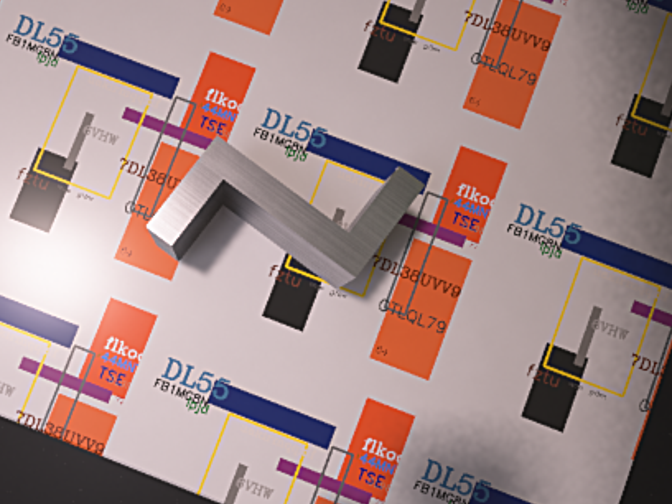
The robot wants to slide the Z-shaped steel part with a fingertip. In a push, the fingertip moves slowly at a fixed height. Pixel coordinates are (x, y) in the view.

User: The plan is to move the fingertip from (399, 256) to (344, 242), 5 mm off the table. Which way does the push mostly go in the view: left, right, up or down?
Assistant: left

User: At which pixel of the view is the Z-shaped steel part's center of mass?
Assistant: (280, 217)

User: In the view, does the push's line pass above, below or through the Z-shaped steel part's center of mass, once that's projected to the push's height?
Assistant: Through it

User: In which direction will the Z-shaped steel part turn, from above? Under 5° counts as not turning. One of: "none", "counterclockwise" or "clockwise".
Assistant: none
